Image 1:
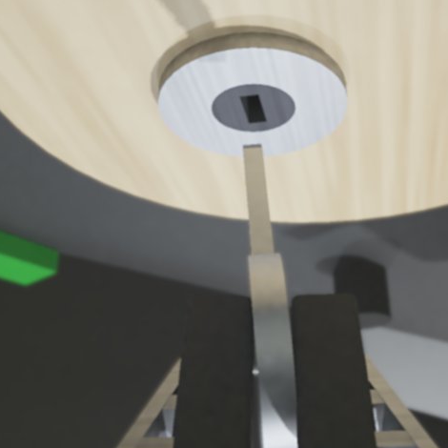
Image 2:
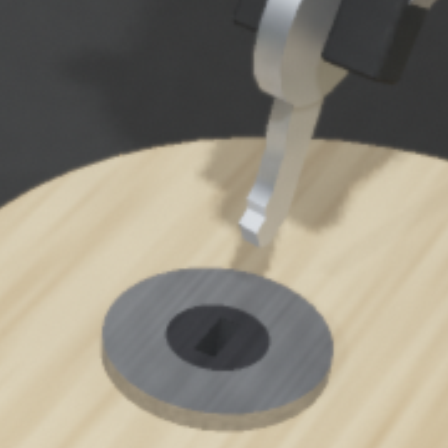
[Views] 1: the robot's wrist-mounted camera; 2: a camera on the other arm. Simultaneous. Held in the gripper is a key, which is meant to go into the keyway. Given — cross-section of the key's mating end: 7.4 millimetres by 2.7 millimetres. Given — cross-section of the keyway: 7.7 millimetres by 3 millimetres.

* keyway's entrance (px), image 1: (253, 109)
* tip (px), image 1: (252, 149)
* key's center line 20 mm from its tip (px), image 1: (263, 269)
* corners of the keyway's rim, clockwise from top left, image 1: (239, 96), (258, 93), (267, 121), (248, 123)
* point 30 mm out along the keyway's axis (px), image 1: (257, 288)
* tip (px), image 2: (256, 240)
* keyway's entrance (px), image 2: (217, 337)
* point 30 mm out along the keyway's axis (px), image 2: (242, 136)
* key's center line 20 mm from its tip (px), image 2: (299, 97)
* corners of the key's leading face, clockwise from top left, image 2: (242, 238), (252, 233), (269, 243), (260, 248)
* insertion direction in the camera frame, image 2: [-0.04, 0.73, 0.69]
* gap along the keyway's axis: 11.4 mm
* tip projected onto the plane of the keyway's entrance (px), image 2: (246, 312)
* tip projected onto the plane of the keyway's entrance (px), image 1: (250, 83)

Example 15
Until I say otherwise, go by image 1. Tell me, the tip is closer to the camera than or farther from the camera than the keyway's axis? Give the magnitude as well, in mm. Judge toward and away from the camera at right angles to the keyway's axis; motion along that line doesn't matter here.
6.7 mm closer

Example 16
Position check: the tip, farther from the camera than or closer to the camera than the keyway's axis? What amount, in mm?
6.7 mm closer

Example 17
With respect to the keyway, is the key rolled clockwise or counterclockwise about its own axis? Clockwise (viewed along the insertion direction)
clockwise

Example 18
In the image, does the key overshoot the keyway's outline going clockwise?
Yes.

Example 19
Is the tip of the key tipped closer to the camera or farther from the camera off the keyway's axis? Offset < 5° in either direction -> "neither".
farther

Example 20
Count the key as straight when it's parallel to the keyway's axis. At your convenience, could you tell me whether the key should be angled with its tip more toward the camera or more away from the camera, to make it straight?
Toward

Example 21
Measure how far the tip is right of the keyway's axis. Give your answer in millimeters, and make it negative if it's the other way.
-0.4

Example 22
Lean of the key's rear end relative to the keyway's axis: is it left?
no

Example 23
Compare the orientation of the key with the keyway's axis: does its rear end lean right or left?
right
